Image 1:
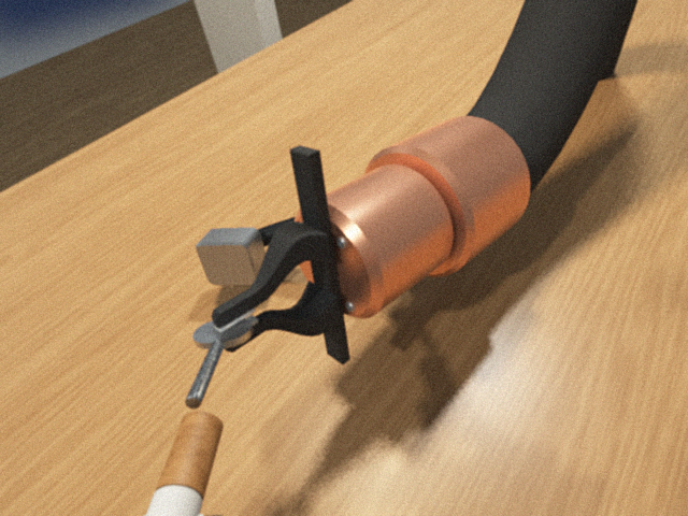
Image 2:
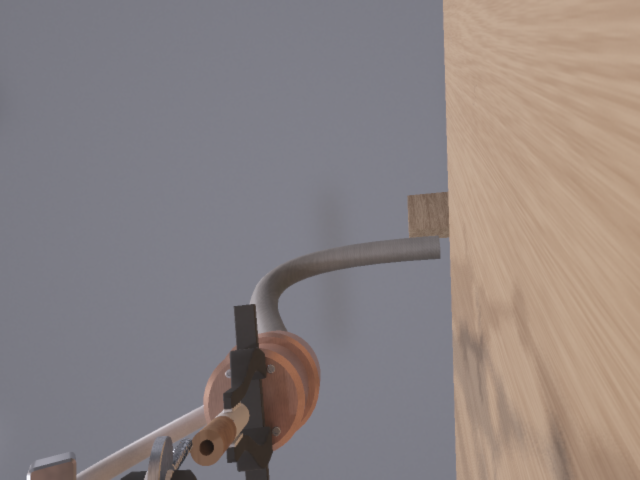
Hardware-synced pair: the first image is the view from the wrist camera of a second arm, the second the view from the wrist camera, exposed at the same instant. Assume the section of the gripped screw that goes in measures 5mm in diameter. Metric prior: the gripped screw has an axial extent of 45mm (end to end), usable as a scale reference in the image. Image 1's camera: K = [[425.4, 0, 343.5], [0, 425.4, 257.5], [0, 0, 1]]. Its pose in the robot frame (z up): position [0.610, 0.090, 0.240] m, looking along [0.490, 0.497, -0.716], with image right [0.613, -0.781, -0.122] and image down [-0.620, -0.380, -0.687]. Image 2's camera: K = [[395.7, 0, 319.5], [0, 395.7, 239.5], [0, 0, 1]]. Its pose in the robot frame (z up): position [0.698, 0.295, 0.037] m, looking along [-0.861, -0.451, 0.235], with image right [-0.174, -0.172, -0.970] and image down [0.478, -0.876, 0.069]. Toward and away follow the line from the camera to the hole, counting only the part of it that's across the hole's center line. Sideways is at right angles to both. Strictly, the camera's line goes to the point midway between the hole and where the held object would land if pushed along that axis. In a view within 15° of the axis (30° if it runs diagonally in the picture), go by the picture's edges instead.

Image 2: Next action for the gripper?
Tilt the gripped screw's tail end 9° left and 2° toward the bottom of the picture, pivoting on its tip. Shift the gripped screw 7 mm right and 2 mm toward the bottom of the picture. Then guide it straight in.
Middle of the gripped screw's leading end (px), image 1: (192, 403)
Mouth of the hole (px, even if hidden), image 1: (202, 424)
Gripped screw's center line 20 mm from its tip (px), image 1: (210, 361)
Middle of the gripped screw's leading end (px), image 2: (186, 444)
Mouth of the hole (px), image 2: (206, 447)
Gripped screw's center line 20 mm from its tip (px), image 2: (174, 461)
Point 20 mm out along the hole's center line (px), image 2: (188, 467)
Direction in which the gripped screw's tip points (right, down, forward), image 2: [-0.13, 0.23, 0.96]
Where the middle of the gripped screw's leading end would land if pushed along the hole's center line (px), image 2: (188, 442)
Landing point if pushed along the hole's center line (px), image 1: (189, 410)
